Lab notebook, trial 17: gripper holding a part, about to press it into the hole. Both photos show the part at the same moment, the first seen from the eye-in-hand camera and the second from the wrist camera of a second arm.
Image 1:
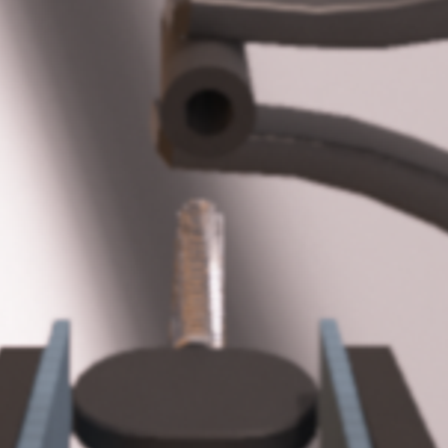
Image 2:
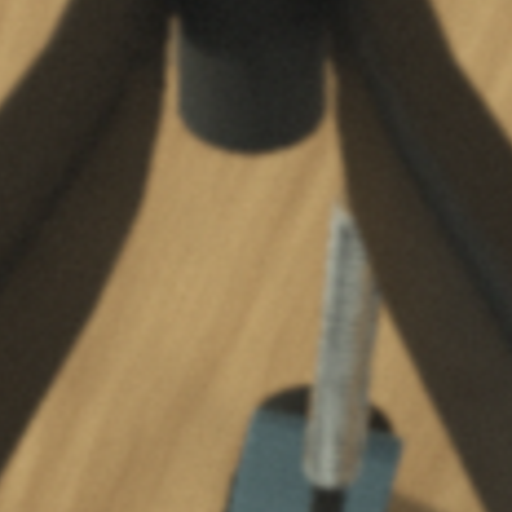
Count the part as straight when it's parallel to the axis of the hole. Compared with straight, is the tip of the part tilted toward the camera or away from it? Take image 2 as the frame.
The tip is tilted 2° toward the camera.

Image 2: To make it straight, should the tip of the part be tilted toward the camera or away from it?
The tip should be tilted 2° away from the camera.

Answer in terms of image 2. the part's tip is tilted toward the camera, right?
yes

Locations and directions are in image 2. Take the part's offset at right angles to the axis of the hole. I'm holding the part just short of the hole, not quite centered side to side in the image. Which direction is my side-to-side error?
Rightward.

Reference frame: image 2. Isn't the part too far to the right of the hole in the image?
Yes

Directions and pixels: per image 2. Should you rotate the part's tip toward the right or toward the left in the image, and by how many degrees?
Toward the left, 3°

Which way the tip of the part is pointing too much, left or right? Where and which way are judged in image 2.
It points too much to the right.
